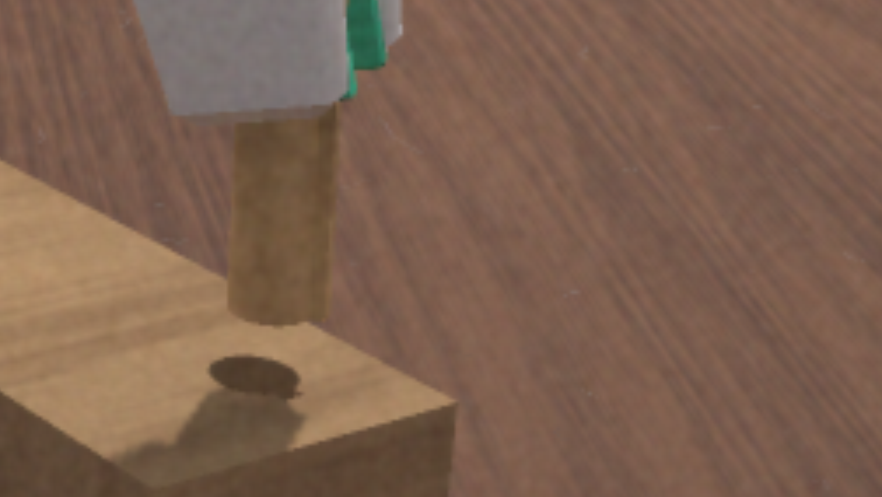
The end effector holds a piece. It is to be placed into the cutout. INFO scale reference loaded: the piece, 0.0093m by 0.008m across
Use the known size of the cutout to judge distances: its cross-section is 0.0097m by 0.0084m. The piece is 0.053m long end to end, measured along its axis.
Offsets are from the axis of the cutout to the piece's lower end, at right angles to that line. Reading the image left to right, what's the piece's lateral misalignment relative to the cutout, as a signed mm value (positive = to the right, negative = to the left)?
+1.0 mm
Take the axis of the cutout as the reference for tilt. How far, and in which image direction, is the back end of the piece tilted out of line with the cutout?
2° to the left
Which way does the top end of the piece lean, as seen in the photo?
Left
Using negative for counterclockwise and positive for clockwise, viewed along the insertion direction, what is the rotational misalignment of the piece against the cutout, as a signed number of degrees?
-31°
